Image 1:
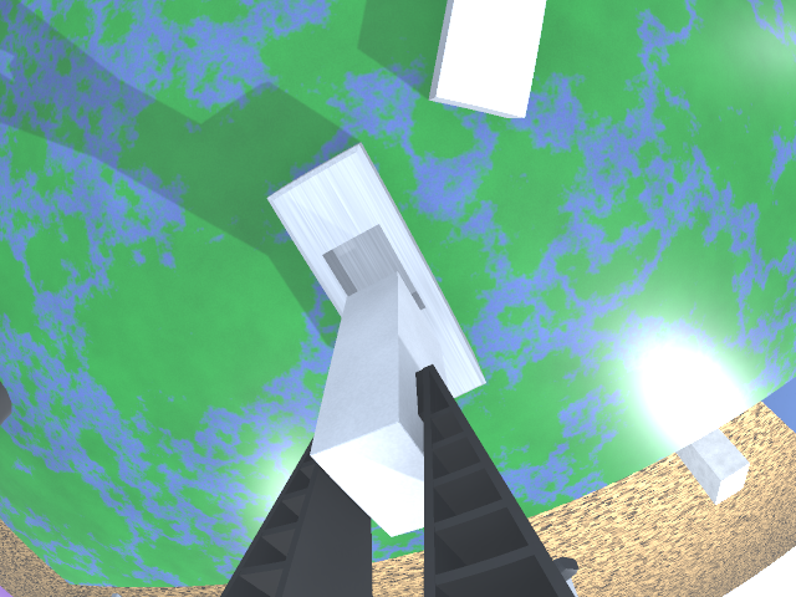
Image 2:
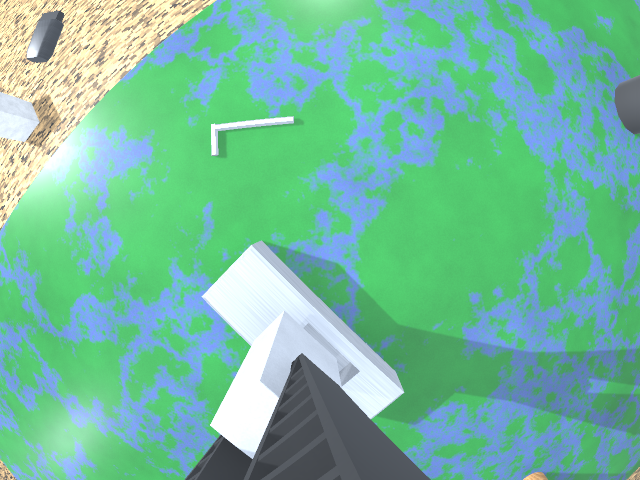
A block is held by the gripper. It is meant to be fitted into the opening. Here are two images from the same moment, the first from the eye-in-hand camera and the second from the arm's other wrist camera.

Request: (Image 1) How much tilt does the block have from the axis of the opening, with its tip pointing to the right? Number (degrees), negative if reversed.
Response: 3

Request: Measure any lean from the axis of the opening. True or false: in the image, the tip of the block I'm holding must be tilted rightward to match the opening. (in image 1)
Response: False

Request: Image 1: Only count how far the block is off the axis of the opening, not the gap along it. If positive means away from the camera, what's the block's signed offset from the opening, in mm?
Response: +13.9 mm

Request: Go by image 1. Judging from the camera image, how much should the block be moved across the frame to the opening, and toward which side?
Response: 6.4 mm toward the left

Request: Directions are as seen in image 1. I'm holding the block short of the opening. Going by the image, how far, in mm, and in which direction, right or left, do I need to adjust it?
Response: 6.4 mm, left

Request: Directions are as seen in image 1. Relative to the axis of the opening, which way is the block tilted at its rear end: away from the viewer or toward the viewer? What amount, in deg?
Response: Away, 2°

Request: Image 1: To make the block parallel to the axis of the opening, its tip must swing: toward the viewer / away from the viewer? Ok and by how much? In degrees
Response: Away, 2°
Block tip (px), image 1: (395, 321)
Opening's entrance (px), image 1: (375, 281)
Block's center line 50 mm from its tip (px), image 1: (394, 405)
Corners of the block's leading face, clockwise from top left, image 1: (346, 297), (397, 271), (440, 345), (392, 367)
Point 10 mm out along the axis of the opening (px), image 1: (375, 291)
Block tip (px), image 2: (295, 349)
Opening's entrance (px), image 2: (317, 362)
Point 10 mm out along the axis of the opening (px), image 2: (317, 371)
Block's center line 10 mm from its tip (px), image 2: (294, 356)
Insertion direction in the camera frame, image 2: [0.03, -0.07, 1.00]
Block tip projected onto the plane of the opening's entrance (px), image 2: (296, 343)
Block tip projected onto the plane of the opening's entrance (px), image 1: (394, 313)

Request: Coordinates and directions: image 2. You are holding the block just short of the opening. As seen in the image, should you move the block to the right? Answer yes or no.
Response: Yes

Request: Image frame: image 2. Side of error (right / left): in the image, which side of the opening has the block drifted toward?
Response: Left

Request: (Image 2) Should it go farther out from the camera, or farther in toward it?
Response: Farther out from the camera, 9.3 mm.

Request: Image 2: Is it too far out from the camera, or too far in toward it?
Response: Too far in toward the camera, 9.3 mm.
